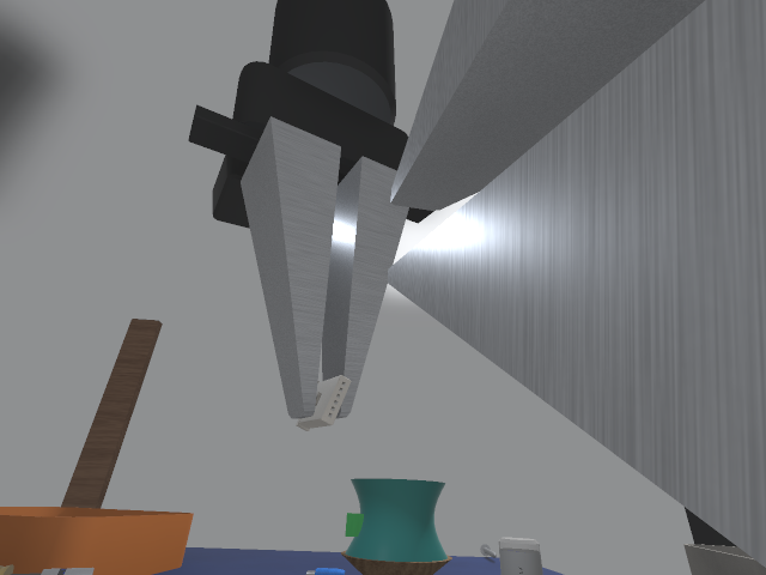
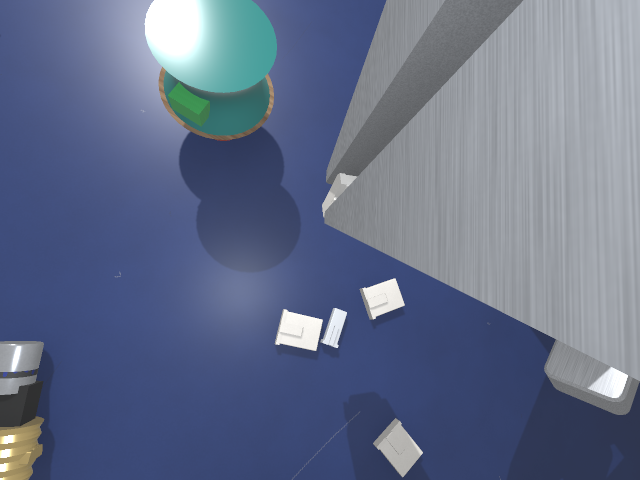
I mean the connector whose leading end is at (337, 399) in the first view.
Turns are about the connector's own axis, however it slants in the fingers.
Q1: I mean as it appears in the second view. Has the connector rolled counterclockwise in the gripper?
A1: Yes
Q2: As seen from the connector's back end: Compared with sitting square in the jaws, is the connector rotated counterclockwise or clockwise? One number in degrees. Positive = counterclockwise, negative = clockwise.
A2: 24.2
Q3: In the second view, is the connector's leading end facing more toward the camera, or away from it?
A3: Away
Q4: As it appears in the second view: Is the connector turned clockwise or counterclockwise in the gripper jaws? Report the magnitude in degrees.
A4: 24.2° counterclockwise
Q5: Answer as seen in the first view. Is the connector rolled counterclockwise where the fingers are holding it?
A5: No
